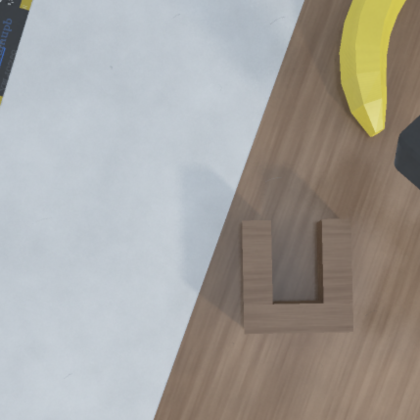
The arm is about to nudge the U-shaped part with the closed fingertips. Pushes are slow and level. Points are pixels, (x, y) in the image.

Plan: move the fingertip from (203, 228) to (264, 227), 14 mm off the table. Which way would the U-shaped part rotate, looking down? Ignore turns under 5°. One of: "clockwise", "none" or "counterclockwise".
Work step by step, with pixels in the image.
In the image, it goes mostly right.
The center of mass is at (296, 283).
The push's line passes above the center of mass.
Pushing right, above the center of mass, turns it clockwise.
Answer: clockwise
